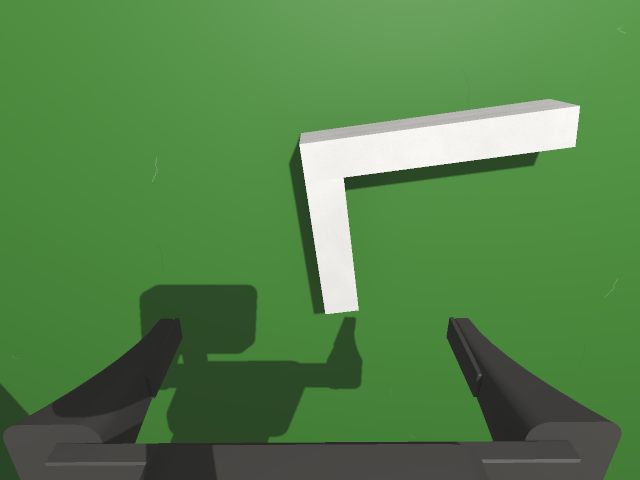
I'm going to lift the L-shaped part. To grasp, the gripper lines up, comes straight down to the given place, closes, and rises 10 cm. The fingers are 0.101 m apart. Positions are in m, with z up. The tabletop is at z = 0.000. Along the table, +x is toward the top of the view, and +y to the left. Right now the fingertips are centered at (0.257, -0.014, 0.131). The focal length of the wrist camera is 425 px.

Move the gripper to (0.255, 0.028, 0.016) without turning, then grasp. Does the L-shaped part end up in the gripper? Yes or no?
No

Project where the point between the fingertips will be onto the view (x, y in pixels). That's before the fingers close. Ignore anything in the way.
(247, 220)

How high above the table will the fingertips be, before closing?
0.016 m

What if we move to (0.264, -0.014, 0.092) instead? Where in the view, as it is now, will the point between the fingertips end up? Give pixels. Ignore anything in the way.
(314, 262)

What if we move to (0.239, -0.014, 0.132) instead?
(315, 365)
